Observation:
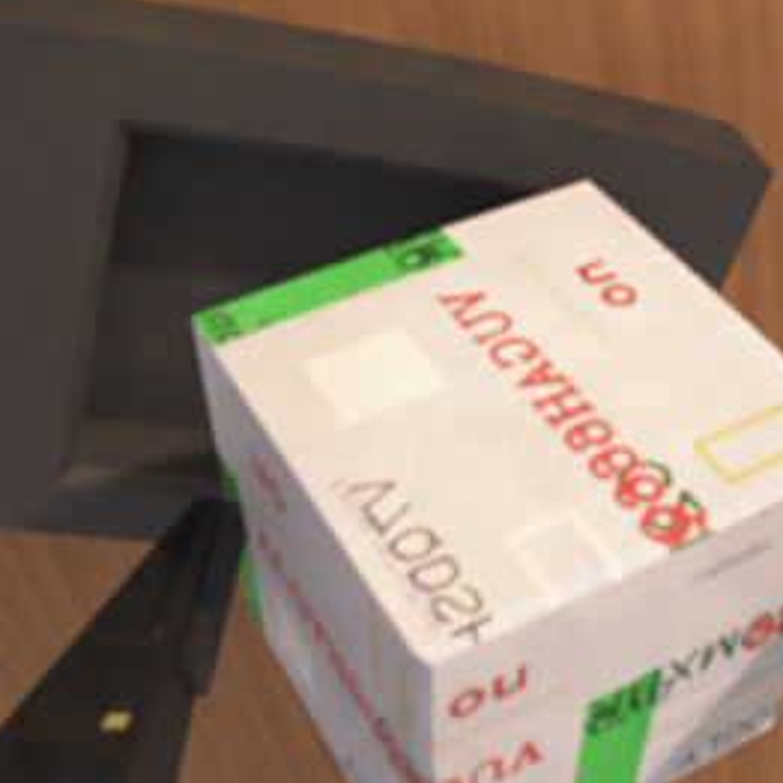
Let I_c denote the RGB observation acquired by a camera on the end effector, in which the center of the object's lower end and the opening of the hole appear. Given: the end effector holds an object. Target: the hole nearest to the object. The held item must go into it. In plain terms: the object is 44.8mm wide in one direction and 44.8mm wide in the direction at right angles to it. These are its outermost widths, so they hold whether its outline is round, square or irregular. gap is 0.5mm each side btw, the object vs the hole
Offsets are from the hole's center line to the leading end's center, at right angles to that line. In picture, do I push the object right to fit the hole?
No
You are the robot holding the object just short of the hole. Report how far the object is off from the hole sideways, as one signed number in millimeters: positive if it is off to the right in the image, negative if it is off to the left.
+11 mm
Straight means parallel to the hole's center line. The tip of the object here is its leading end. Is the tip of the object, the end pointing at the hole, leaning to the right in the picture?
No
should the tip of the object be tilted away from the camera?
yes
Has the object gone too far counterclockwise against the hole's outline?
Yes
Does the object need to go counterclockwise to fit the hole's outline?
No
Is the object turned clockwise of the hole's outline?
No.
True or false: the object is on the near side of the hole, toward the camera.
False
